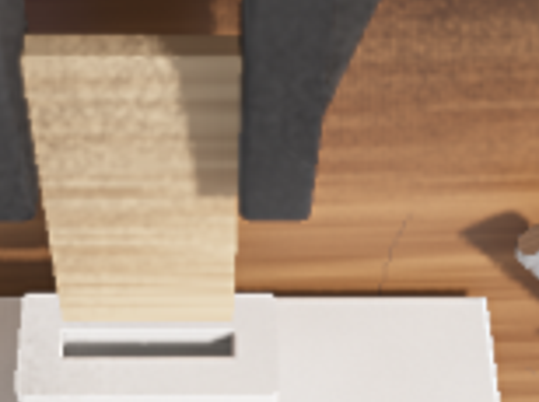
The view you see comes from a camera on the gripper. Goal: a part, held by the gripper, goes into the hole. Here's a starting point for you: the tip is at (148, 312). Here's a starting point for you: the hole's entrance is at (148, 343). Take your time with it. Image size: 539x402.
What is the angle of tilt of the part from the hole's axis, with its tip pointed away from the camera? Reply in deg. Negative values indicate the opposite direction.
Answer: 0
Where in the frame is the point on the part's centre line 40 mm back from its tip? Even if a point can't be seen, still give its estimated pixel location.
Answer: (135, 106)
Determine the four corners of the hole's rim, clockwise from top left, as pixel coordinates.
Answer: (63, 330), (233, 330), (233, 356), (61, 356)
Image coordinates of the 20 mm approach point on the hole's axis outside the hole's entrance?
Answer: (142, 256)
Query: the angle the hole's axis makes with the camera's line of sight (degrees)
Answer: 31°
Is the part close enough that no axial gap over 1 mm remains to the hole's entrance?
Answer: no
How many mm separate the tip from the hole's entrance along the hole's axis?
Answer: 7.4 mm
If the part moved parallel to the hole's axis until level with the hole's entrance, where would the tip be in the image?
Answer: (150, 343)
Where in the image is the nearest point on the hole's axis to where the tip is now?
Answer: (146, 312)
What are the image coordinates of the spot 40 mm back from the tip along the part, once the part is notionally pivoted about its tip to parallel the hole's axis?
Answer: (135, 106)
